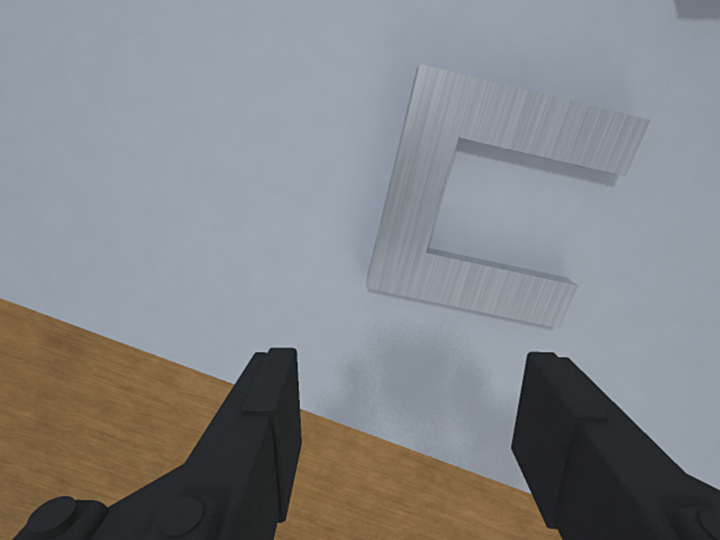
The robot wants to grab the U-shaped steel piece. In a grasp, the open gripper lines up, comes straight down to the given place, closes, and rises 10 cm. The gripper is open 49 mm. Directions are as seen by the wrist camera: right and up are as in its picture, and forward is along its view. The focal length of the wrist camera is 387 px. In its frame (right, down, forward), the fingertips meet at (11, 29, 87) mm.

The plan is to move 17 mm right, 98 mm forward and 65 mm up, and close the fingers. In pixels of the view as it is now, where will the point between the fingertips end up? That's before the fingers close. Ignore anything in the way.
(418, 194)

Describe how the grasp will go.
It's held firmly, and lifts cleanly.

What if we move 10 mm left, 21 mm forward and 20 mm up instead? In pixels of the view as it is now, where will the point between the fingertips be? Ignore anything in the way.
(363, 304)

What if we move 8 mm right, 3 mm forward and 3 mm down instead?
(442, 410)
